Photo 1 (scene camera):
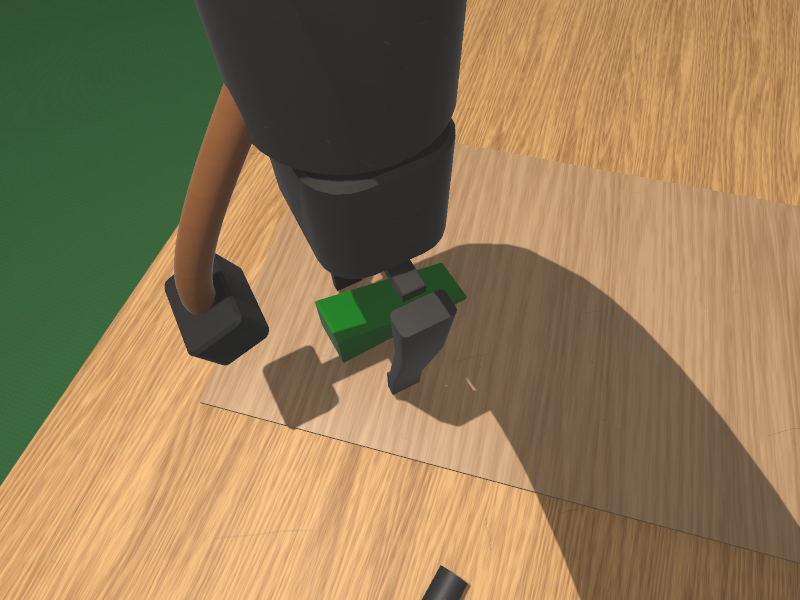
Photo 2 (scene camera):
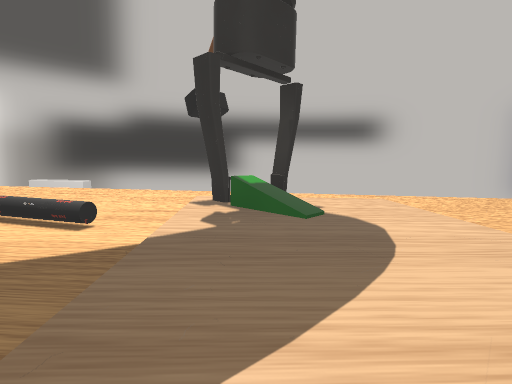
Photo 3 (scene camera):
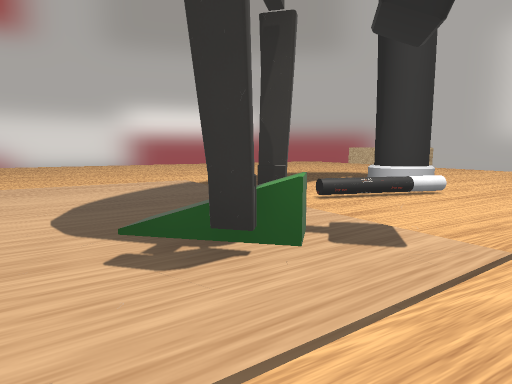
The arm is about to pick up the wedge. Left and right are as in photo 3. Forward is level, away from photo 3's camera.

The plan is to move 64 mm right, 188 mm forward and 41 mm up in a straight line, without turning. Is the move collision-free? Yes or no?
No
